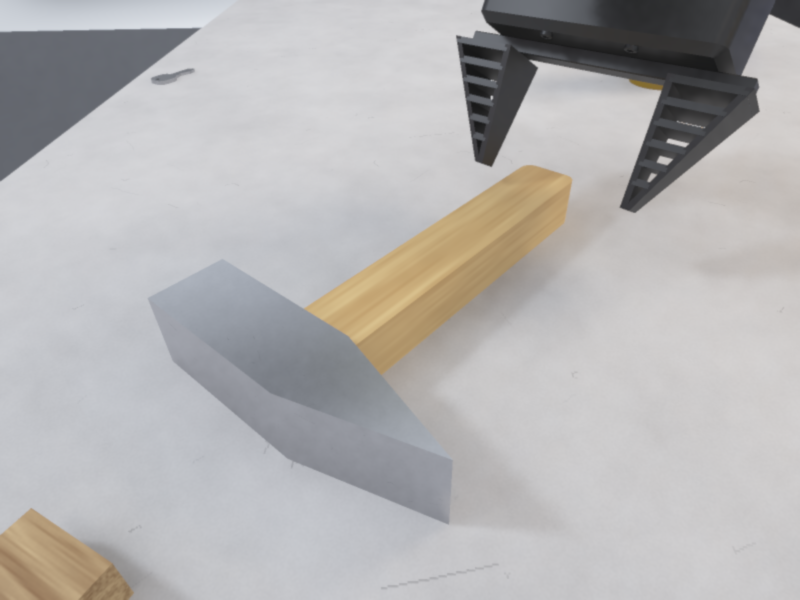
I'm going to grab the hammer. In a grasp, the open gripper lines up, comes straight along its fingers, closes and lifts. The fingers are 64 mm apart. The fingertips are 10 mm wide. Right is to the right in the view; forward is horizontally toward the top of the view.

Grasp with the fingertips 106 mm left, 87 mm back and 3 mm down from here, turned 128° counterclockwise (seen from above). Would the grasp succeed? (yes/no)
no
